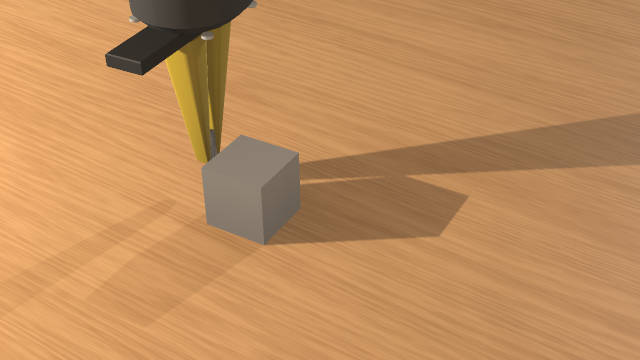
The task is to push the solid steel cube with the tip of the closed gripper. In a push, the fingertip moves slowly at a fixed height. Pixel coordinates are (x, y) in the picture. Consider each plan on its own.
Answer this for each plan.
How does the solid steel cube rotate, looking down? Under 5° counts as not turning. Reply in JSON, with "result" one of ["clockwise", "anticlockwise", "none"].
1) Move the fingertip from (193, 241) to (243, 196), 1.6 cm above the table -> {"result": "none"}
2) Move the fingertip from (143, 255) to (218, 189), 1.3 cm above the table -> {"result": "clockwise"}
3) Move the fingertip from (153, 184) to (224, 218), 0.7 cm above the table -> {"result": "anticlockwise"}
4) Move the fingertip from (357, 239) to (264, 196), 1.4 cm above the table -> {"result": "none"}
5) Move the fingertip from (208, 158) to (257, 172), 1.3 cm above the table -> {"result": "clockwise"}
